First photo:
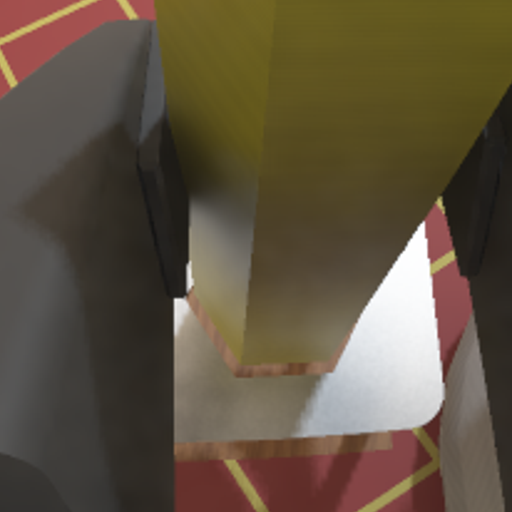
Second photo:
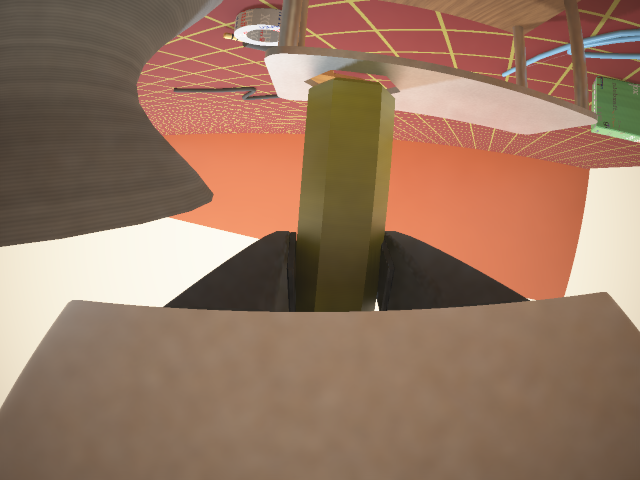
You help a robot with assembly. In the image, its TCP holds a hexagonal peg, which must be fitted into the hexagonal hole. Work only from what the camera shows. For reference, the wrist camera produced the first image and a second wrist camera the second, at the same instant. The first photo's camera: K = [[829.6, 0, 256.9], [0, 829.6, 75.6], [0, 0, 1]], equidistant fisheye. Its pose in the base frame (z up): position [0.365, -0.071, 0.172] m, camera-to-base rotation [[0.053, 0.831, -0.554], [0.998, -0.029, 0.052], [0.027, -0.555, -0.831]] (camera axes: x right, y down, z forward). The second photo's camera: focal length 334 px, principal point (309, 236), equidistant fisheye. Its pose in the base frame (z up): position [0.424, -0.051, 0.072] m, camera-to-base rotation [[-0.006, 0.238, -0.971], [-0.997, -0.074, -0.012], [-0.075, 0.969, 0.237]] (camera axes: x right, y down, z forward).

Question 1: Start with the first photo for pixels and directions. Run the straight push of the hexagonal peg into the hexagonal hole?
Yes. It's lined up and straight, so slide it straight in.
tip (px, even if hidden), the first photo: (279, 293)
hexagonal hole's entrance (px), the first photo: (279, 295)
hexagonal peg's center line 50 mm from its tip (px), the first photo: (310, 167)
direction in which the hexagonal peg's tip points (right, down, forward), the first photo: [-0.03, 0.49, 0.87]
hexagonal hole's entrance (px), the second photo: (352, 85)
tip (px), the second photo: (352, 89)
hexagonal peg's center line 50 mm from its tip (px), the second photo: (339, 255)
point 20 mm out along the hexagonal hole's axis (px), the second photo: (348, 151)
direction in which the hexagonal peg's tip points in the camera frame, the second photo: [0.08, -0.98, -0.16]
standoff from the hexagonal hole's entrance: 1 mm
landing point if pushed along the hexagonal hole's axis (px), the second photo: (353, 85)
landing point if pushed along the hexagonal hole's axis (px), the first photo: (279, 294)
